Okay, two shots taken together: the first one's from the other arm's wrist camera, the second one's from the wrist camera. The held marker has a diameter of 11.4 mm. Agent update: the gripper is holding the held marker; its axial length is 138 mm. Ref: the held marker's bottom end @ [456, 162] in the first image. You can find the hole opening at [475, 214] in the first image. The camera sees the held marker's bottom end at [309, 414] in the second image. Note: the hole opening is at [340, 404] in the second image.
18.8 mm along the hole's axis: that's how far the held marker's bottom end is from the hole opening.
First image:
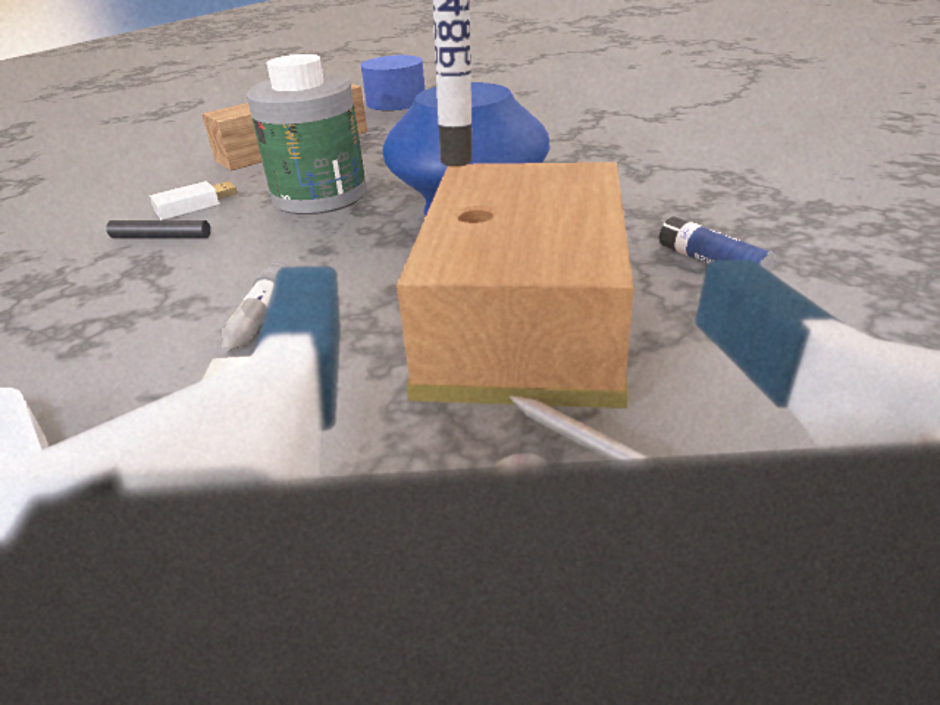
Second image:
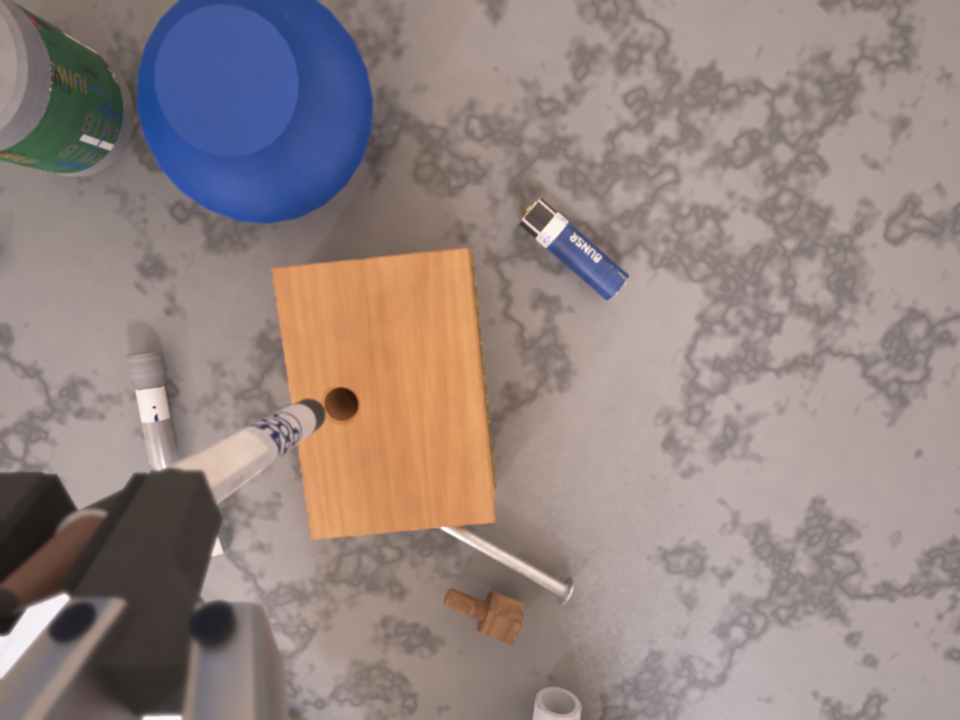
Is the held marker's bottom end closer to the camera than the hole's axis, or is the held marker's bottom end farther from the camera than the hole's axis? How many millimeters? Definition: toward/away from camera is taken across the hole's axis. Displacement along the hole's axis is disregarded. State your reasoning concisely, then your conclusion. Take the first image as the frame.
The first image: leading end at [456, 162], hole at [475, 214]
The second image: leading end at [309, 414], hole at [340, 404]
Let g be the gap along the axis, d the offset away from the first image's camera, and s the offset to the right in the first image
s ≈ -5.7 mm
In the first image it looks 18.1 mm out along the axis: 0.92 g + 0.4 d = 18.1
In the second image it looks -4.5 mm across the axis (down is positive): -0.89 d + 0.45 s = -4.5
Solving: g = 18.7 mm, d = 2.2 mm
=> 2.2 mm farther
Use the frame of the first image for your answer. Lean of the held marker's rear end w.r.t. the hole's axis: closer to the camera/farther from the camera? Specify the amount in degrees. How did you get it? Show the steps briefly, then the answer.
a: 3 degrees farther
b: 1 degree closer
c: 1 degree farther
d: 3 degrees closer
If it were straight, the held marker would be seen about 71° from end-on
It's seen about 74° from end-on
Its rear end leans 74 - 71 = 3° farther from the camera, so its leading end points closer to the camera
=> a
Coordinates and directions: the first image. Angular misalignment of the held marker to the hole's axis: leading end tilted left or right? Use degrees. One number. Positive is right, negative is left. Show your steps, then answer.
Leading end at [456, 162]
30 mm back along its center line: [453, 72]
If it were straight, that would be at [449, 73]
The difference has a component of 3.6 px right
At about 3.05 px/mm, that's 3.6 / 3.05 = 1.2 mm
Its rear end leans asin(1.2 / 30) = 2° that way, so its leading end points left
=> -2
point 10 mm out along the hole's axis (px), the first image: [474, 188]
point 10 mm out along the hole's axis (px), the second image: [334, 410]
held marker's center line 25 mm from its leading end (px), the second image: [287, 428]
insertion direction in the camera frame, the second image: [0.01, -0.14, 0.99]
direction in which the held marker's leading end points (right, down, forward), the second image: [-0.02, -0.07, 1.00]
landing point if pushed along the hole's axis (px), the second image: [324, 403]
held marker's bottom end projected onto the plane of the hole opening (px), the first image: [459, 212]
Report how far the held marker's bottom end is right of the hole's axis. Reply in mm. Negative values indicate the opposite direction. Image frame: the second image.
-6.1
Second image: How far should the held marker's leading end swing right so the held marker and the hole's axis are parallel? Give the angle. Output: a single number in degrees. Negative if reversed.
1
